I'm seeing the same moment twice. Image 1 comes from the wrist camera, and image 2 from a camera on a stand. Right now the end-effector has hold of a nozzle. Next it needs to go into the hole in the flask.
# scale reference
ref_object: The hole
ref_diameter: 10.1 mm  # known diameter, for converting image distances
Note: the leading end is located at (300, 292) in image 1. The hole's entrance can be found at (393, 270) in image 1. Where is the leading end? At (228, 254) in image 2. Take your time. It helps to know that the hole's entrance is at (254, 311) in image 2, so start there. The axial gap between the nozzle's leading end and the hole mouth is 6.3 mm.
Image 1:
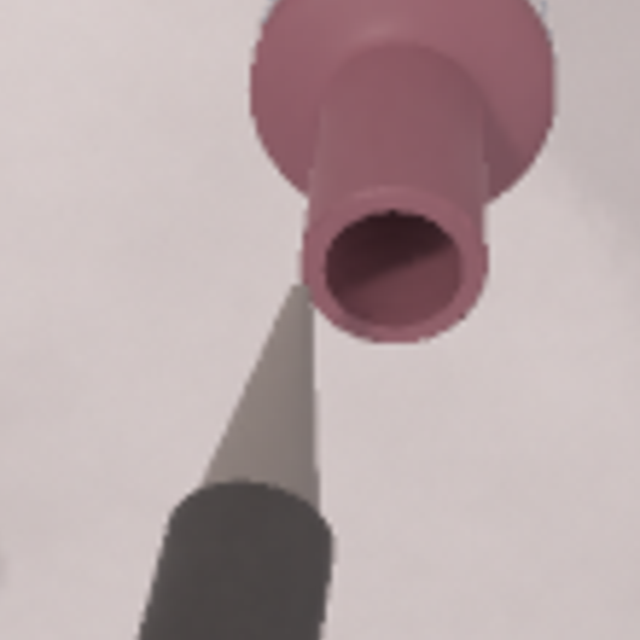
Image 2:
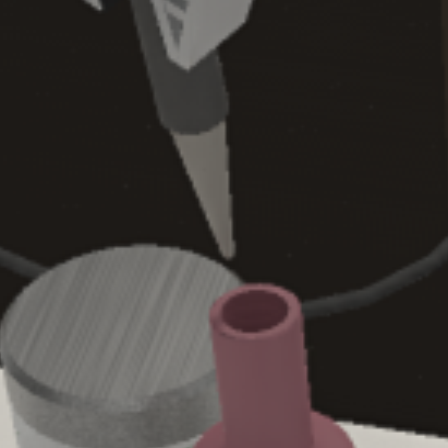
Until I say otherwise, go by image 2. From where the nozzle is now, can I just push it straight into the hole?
No. Tilt the nozzle's back end 5° right, pivoting on its leading end. Shift the nozzle 2.9 mm right and 5.8 mm closer to the camera. Then push it straight in.
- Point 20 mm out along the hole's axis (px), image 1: (384, 428)
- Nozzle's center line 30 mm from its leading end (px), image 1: (239, 593)
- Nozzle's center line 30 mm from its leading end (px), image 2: (188, 85)
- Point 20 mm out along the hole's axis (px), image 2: (242, 198)
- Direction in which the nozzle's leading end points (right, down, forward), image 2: [0.13, 0.68, 0.72]
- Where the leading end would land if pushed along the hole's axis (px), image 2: (232, 288)
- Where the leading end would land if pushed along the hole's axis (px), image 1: (306, 247)

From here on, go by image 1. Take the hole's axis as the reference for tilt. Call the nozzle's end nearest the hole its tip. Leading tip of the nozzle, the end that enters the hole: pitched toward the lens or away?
Toward the lens

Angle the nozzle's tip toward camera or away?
away
